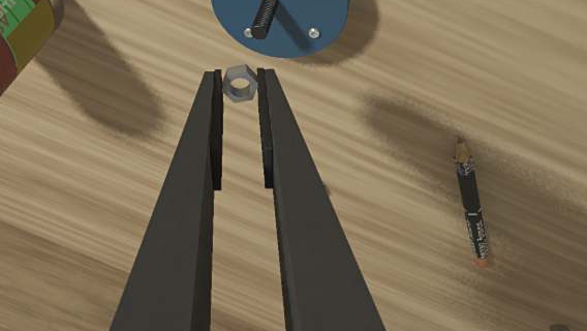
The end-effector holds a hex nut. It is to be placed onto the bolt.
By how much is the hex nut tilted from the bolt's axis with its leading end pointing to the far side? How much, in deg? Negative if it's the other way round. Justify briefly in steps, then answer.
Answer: Leading end at (239, 79)
10 mm back along its center line: (240, 96)
If it were straight, that would be at (231, 102)
The difference has a component of 7.1 px to the near side
At about 2.39 px/mm, that's 7.1 / 2.39 = 3.0 mm
Its back end leans asin(3.0 / 10) = 17° that way, so its leading end points to the far side
=> 17
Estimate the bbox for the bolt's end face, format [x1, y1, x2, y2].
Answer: [250, 26, 267, 40]
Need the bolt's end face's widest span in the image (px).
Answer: 17 px
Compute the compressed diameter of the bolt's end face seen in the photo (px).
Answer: 13 px
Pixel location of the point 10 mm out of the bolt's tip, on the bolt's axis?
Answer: (251, 52)
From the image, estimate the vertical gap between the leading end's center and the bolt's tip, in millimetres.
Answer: 24.5 mm
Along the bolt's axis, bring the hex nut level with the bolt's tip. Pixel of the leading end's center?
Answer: (258, 30)
